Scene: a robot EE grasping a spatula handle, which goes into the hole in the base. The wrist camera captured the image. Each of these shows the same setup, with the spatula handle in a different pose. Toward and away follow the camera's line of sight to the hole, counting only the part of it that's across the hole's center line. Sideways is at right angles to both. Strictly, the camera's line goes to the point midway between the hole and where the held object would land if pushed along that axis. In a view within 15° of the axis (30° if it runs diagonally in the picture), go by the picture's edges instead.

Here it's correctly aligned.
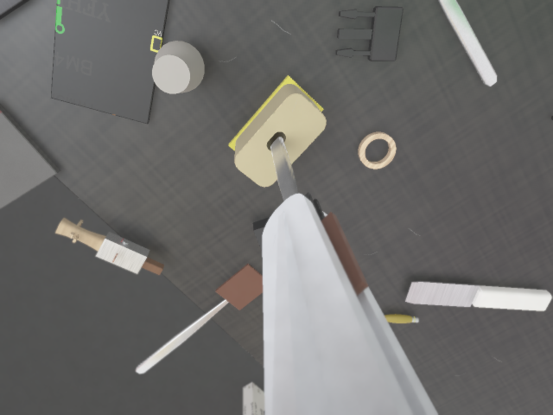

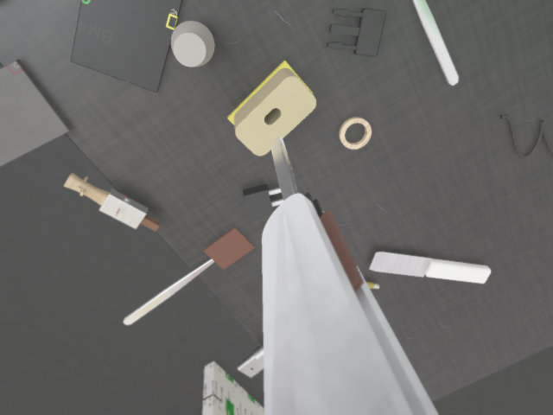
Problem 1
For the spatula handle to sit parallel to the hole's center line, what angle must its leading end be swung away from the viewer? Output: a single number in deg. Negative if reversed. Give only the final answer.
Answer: -3
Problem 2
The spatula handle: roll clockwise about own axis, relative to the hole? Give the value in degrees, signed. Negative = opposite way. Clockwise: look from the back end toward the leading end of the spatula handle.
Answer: -12
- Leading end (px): (276, 141)

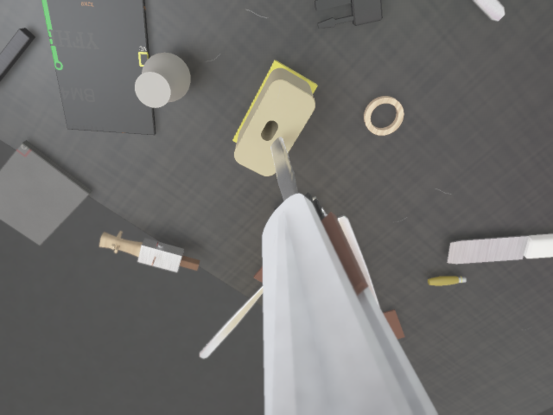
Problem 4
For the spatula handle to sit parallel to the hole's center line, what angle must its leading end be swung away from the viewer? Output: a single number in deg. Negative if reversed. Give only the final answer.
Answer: -4
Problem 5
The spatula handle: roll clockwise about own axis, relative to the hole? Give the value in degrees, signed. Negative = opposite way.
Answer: 13
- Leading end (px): (276, 141)

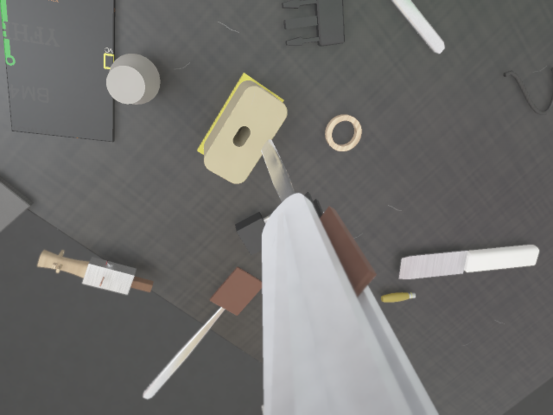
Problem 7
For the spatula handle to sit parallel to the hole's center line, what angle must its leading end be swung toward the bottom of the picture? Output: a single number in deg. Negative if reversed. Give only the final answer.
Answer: 2
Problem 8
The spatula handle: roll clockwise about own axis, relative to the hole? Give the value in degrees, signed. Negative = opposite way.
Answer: -1
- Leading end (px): (266, 144)

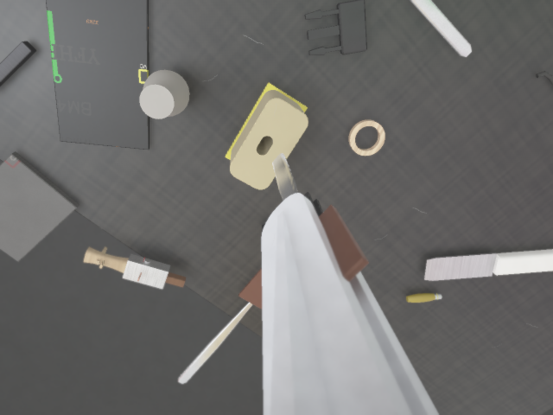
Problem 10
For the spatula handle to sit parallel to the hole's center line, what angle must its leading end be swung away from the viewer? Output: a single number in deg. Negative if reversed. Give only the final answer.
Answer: -4
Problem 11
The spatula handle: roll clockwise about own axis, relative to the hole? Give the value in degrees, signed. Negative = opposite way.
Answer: 10
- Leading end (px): (278, 158)
